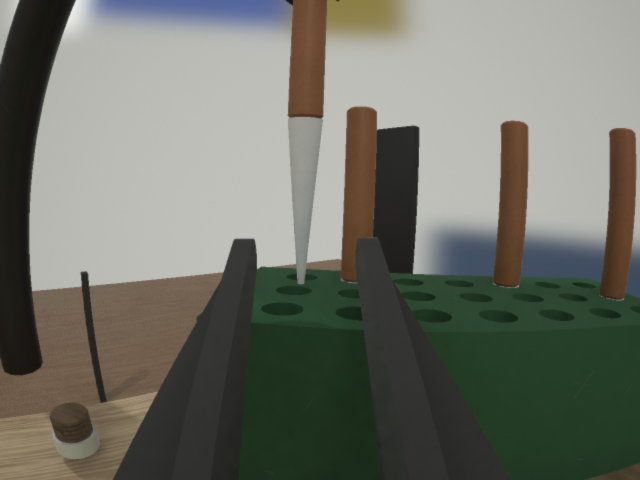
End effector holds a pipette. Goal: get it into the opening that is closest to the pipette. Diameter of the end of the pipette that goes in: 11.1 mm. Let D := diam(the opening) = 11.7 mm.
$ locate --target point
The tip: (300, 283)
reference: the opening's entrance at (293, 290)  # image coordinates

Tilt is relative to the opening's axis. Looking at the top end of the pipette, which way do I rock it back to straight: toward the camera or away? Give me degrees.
Away from the camera, 4.0°
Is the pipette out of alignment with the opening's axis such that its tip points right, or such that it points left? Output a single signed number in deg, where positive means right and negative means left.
+0.4
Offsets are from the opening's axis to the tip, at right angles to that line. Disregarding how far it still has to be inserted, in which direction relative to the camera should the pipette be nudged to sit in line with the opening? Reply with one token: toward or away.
toward
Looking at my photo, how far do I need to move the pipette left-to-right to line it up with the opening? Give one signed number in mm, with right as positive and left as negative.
-2.3 mm
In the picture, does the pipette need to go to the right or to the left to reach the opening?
It needs to go to the left.
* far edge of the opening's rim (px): (294, 286)
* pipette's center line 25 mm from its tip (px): (302, 207)
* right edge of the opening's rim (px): (311, 290)
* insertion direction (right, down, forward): [-0.04, 0.99, 0.12]
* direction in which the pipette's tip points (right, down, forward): [-0.03, 0.98, 0.19]
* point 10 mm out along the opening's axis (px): (294, 259)
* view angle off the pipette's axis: 72.4 deg
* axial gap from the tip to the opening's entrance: 1.6 mm
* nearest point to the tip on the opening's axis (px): (293, 285)
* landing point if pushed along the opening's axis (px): (300, 287)
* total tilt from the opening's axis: 4.1 deg
